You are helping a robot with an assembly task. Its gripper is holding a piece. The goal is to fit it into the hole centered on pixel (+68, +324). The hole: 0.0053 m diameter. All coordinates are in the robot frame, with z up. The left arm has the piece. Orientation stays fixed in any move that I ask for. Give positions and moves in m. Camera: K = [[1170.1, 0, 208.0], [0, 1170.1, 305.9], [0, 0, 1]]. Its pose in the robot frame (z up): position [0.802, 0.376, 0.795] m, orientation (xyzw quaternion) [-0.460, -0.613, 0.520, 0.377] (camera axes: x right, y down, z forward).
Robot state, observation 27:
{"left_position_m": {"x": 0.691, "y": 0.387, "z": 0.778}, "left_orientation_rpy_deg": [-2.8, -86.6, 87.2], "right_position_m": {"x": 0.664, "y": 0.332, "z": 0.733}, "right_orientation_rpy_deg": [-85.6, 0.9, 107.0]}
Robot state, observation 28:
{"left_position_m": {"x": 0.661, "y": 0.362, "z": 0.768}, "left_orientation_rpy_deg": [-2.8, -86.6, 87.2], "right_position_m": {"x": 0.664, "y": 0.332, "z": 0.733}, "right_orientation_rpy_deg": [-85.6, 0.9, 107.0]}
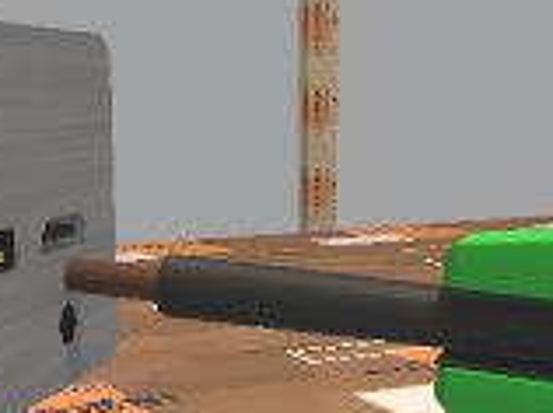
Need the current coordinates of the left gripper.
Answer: {"x": 0.661, "y": 0.362, "z": 0.768}
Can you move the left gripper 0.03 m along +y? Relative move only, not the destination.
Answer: {"x": 0.000, "y": 0.030, "z": 0.000}
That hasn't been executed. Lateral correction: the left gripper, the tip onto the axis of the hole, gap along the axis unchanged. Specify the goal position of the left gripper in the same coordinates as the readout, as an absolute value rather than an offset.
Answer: {"x": 0.662, "y": 0.362, "z": 0.761}
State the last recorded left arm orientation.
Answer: [-2.8, -86.6, 87.2]
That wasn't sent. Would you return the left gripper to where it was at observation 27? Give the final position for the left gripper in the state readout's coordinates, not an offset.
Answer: {"x": 0.691, "y": 0.387, "z": 0.778}
